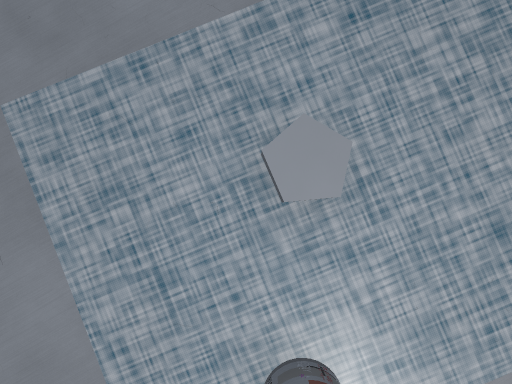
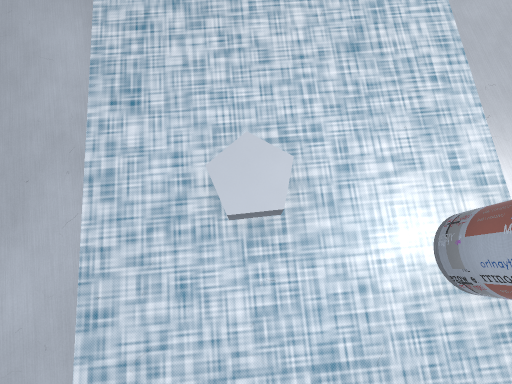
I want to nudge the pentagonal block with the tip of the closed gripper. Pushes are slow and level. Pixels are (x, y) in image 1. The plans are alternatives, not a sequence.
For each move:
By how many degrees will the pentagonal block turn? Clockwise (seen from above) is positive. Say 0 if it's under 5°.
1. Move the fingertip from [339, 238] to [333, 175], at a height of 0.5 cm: -25
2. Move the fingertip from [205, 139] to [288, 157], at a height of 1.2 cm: 0
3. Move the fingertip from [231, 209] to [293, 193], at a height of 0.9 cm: -26
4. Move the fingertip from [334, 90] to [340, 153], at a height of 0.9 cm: 33
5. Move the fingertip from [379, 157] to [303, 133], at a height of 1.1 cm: -43
